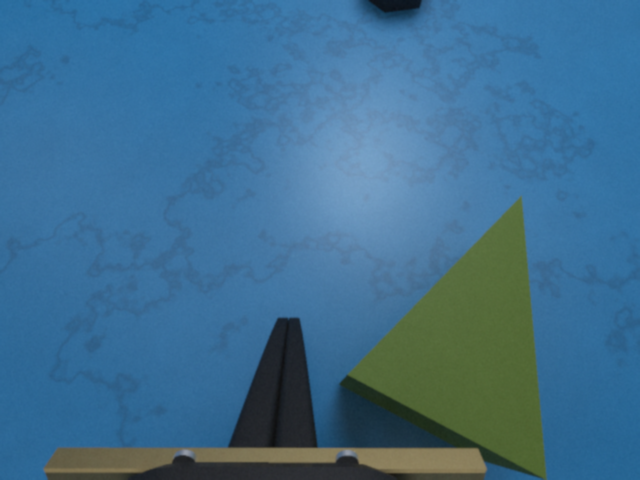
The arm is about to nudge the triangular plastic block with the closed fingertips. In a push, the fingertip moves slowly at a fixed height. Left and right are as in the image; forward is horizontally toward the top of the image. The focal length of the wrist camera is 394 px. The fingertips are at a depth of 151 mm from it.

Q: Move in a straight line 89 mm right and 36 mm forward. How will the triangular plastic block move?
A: It slides, and turns clockwise by about 30° (seen from above).

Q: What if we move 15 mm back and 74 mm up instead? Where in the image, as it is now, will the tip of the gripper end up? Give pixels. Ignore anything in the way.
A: (264, 317)
